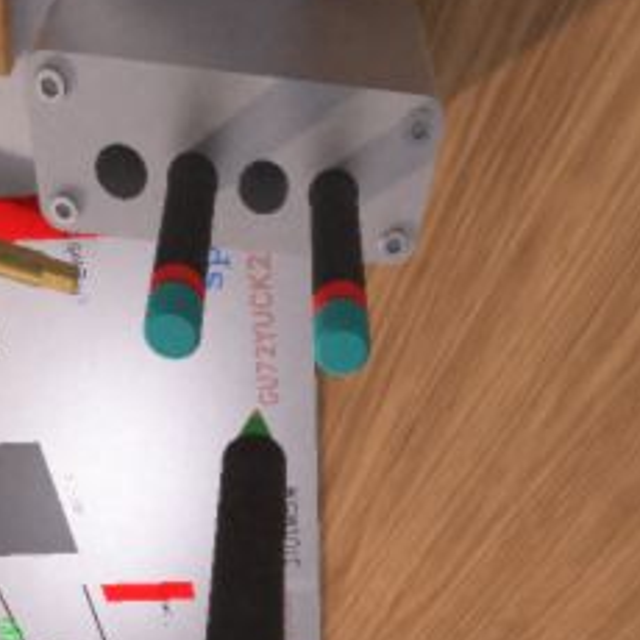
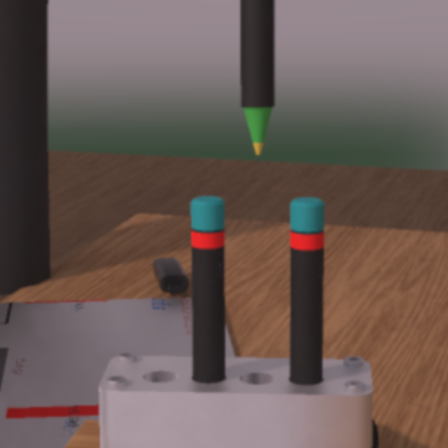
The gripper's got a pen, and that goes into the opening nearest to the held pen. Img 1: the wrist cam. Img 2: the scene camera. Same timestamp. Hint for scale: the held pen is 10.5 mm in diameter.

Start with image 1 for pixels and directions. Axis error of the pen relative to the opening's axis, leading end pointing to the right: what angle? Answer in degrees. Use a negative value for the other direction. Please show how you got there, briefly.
Leading end at x=256, y=411
50 mm back along its center line: x=246, y=615
If it were straight, that would be at x=248, y=639
The difference has a component of 3.1 px to the left
At about 7.27 px/mm, that's 3.1 / 7.27 = 0.4 mm
Its back end leans asin(0.4 / 50) = 0° that way
So: 0
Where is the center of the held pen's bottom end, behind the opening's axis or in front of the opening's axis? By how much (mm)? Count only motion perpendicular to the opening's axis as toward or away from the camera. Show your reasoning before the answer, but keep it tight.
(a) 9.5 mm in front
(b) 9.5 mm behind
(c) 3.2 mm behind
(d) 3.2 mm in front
Image 1: leading end at x=256, y=411, opening at x=263, y=187
Image 2: leading end at x=258, y=154, opening at x=257, y=378
Let g be the gap along the axis, d the offset away from image 1's camera, and s the offset to the right in image 1
s ≈ 0.2 mm
In image 1 it looks 33.1 mm out along the axis: 0.41 g + 0.91 d = 33.1
In image 2 it looks 68.1 mm out along the axis: 0.94 g - 0.33 d = 68.1
Solving: g = 73.6 mm, d = 3.2 mm
So: c
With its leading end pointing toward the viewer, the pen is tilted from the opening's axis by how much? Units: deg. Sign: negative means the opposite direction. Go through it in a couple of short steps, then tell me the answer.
If it were straight, the pen would be seen about 37° from end-on
It's seen about 32° from end-on
Its back end leans 37 - 32 = 5° toward the viewer, so its leading end points away from the viewer
So: -5
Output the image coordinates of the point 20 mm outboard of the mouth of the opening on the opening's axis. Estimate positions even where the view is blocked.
x=261, y=234
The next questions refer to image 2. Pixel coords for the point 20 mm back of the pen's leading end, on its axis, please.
x=257, y=89
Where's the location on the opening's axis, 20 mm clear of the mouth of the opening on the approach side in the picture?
x=257, y=318
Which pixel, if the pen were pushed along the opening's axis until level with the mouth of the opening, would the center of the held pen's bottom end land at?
x=258, y=381
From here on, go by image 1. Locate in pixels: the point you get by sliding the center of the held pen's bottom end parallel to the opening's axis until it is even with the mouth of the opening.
x=263, y=202
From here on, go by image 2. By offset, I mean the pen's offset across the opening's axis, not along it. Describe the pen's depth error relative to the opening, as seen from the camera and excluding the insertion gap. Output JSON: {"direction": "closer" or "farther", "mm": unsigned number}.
{"direction": "closer", "mm": 3.1}
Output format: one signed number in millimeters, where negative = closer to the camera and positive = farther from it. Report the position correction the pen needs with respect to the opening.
3.1
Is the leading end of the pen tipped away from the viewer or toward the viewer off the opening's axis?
toward
